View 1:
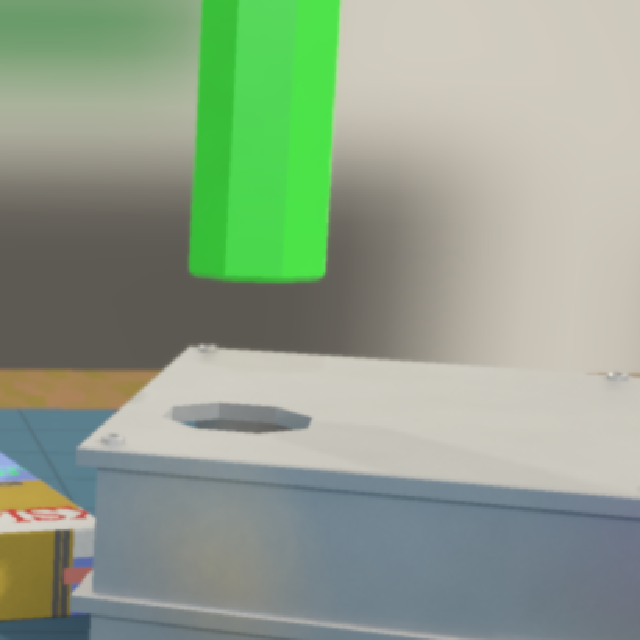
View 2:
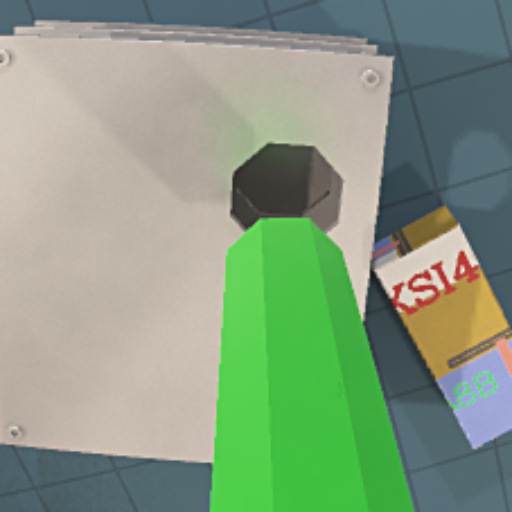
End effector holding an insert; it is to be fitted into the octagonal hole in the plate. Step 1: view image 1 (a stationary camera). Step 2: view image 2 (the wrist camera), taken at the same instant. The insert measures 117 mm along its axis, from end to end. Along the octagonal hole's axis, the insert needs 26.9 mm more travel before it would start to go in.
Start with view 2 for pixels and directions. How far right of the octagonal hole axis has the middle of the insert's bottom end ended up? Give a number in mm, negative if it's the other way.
-2.4
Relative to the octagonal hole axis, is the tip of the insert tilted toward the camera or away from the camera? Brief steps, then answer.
If it were straight, the insert would be seen about 21° from end-on
It's seen about 23° from end-on
Its tail end leans 23 - 21 = 2° away from the camera, so its tip points toward the camera
So: toward
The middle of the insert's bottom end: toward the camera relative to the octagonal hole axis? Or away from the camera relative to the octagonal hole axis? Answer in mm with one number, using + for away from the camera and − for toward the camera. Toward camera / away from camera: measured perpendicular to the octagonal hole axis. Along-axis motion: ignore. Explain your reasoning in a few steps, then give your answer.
View 2: tip at (283, 270), octagonal hole at (286, 198)
View 1: tip at (256, 276), octagonal hole at (237, 417)
Let g be the gap along the axis, d the offset away from view 2's camera, and s the offset to the right in view 2
s ≈ -2.4 mm
In view 2 it looks 16.0 mm out along the axis: 0.28 g + 0.96 d + 0.02 s = 16.0
In view 1 it looks 28.2 mm out along the axis: 0.98 g + 0.2 d - 0.01 s = 28.2
Solving: g = 26.9 mm, d = 8.9 mm
So: 8.9
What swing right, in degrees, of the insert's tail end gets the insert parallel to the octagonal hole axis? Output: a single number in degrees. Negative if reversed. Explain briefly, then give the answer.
Tip at (283, 270)
50 mm back along its center line: (295, 385)
If it were straight, that would be at (292, 377)
The difference has a component of 2.4 px right
At about 5.94 px/mm, that's 2.4 / 5.94 = 0.4 mm
Its tail end leans asin(0.4 / 50) = 0° that way
So: 0
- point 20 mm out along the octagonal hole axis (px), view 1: (244, 316)
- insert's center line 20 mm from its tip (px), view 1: (262, 174)
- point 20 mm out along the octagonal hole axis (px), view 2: (289, 222)
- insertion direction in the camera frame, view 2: [0.03, -0.34, 0.94]
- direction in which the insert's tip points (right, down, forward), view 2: [0.02, -0.37, 0.93]
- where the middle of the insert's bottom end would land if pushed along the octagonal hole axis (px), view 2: (280, 232)
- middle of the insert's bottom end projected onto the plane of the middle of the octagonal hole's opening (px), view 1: (248, 408)
